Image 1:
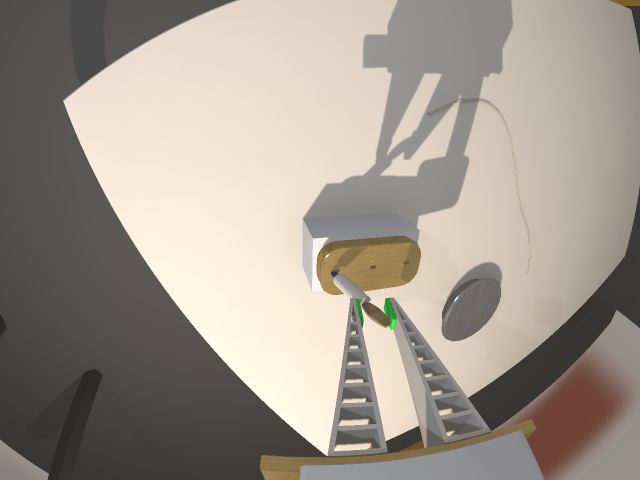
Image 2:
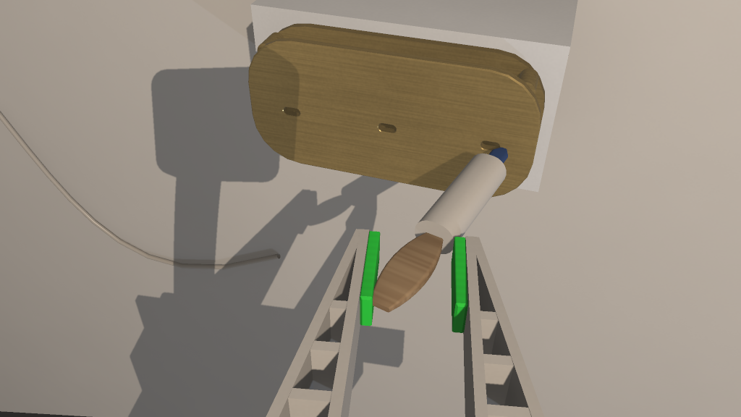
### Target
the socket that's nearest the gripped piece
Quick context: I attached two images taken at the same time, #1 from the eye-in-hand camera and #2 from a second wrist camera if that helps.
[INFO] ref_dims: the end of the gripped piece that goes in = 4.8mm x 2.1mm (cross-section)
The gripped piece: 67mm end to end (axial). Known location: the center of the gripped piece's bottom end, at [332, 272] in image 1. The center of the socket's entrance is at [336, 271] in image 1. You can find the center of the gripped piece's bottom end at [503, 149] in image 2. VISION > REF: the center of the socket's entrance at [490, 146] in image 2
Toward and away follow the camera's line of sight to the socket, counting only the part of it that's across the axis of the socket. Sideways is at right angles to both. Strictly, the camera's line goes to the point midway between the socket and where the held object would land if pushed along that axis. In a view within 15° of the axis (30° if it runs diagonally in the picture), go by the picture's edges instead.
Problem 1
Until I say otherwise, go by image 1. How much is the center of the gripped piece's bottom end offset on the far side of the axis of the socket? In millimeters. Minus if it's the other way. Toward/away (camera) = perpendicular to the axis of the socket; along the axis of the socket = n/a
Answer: -2
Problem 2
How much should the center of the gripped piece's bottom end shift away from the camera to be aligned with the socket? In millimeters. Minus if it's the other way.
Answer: +2
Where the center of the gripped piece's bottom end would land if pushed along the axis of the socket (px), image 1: [331, 271]
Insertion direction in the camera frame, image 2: [0.30, -0.59, 0.74]
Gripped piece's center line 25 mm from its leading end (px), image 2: [465, 197]
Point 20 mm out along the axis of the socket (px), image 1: [345, 286]
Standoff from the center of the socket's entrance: 0 mm
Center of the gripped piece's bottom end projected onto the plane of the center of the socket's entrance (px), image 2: [503, 148]
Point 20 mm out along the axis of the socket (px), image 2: [477, 188]
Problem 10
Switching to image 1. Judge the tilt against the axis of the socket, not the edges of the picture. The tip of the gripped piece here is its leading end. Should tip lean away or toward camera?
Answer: away
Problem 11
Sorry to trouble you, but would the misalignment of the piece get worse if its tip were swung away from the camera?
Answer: No
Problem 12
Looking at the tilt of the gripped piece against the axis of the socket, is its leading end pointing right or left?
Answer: Left
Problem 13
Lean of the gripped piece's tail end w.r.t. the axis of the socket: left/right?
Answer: Right
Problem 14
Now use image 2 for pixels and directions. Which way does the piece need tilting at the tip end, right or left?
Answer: Left
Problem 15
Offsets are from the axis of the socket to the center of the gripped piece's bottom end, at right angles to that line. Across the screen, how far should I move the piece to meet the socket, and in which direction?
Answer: 4 mm to the left
